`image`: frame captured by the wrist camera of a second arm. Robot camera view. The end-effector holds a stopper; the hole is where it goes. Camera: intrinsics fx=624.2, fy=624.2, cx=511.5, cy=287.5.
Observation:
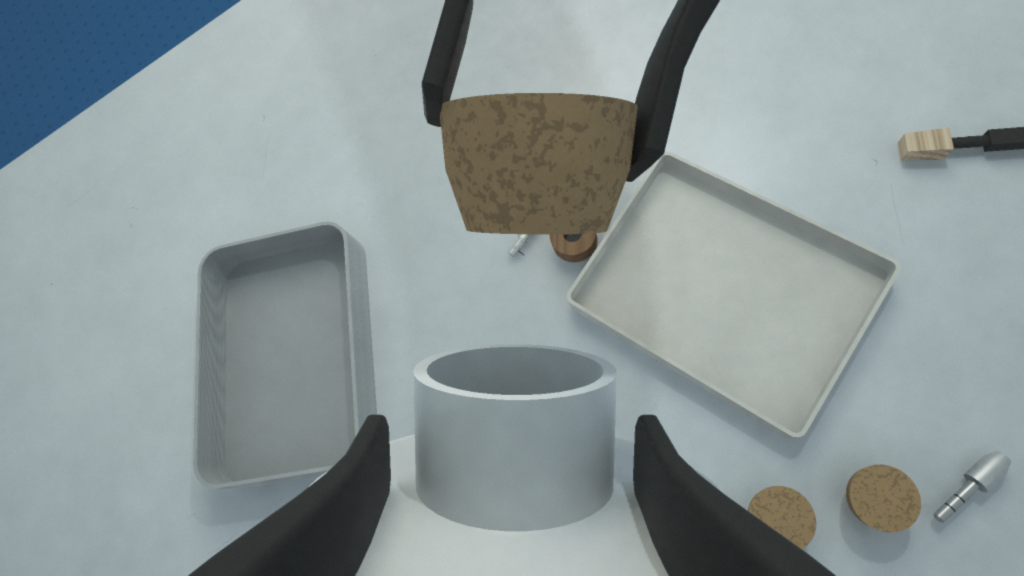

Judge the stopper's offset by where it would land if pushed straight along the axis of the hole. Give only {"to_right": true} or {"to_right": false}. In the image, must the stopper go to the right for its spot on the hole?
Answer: {"to_right": false}
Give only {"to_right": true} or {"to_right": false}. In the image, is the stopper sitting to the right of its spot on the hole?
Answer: {"to_right": true}
